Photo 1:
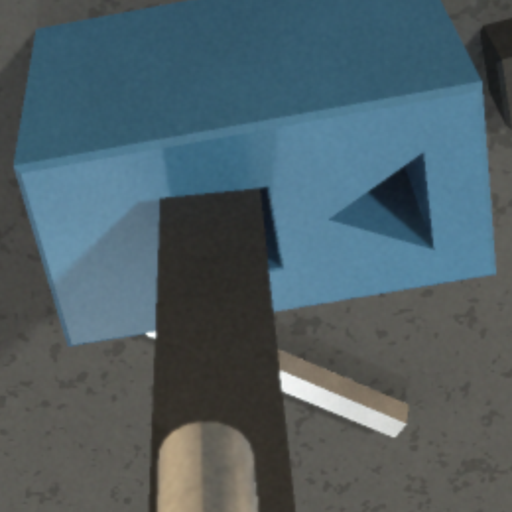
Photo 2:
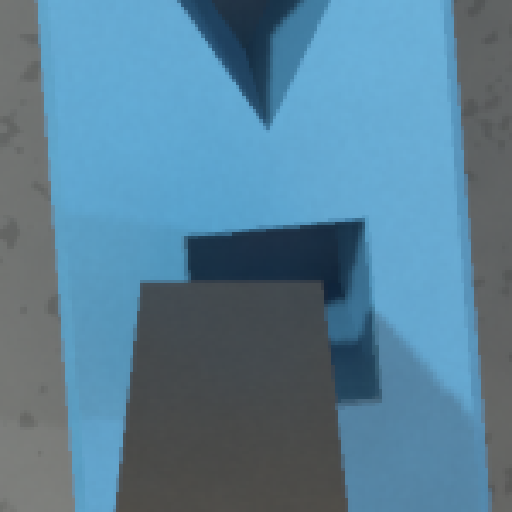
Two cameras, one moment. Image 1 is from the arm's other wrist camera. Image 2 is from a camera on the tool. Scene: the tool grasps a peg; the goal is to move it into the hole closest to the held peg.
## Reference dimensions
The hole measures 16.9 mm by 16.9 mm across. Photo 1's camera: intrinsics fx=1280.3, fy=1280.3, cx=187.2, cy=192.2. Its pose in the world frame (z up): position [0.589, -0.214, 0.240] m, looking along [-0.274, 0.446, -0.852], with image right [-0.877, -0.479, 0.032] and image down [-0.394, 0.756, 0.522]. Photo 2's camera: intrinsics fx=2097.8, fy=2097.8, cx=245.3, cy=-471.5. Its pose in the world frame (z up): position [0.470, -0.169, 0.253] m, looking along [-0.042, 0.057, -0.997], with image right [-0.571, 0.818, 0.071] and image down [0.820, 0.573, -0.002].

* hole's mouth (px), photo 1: (226, 237)
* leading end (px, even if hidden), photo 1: (214, 233)
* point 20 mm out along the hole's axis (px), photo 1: (233, 306)
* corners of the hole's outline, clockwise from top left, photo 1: (169, 205), (267, 187), (281, 268), (187, 284)
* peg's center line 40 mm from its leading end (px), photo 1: (220, 376)
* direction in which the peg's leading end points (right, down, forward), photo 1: [0.00, -0.47, 0.88]
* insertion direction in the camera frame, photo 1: [-0.03, -0.52, 0.85]
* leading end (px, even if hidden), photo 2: (231, 366)
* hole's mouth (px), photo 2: (282, 319)
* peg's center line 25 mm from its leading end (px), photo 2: (231, 499)
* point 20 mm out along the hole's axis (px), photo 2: (303, 408)
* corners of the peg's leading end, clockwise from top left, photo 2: (152, 288), (311, 287), (311, 445), (152, 445)
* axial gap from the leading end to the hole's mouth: 6 mm
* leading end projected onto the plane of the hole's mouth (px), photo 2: (227, 340)
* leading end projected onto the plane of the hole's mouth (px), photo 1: (212, 213)

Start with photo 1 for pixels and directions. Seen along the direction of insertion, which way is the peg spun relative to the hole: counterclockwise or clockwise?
It's spun clockwise.

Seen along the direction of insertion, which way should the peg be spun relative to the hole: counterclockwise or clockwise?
It should be spun counterclockwise.

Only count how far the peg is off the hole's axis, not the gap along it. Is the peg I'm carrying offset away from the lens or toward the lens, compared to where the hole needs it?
It's offset toward the lens.

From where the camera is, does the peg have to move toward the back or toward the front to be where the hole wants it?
back

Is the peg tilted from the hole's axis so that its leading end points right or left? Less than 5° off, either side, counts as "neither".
neither

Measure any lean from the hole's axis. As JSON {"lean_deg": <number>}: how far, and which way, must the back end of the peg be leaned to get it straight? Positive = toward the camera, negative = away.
{"lean_deg": -3.6}

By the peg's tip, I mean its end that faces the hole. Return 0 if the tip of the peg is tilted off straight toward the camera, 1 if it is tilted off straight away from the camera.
1

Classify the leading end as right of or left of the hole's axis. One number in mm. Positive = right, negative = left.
-2

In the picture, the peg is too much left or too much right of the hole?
Too much left
